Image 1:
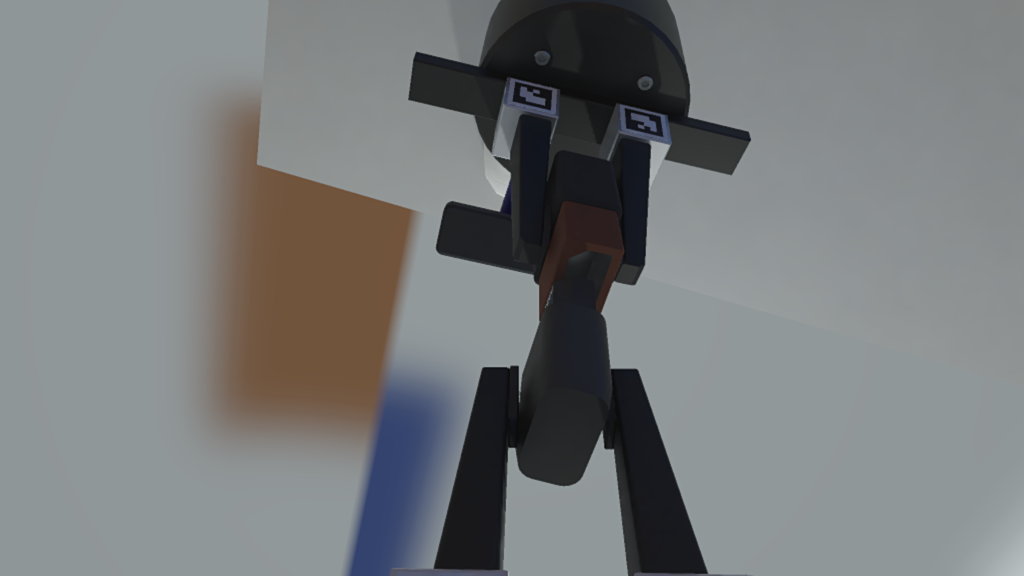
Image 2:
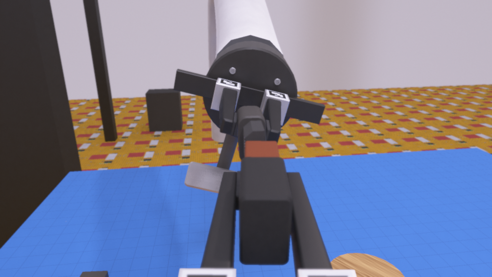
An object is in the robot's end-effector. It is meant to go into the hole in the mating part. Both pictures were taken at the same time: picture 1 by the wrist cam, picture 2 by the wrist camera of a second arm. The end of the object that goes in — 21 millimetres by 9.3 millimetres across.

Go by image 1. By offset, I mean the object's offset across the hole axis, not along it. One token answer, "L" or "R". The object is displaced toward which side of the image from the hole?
L
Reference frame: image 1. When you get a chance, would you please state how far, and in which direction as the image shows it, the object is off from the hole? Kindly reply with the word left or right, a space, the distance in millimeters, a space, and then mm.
left 4.6 mm
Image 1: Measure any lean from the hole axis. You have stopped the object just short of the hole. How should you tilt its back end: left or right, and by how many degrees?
Right, 2°
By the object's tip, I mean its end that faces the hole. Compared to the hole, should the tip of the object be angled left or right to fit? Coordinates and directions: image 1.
Left.
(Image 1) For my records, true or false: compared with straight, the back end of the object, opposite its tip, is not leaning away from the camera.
True
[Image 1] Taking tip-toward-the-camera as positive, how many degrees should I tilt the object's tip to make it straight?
6 degrees
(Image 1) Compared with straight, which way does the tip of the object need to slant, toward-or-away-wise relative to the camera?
Toward the camera
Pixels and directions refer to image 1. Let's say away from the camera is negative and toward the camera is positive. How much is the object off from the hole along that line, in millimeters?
-5.2 mm
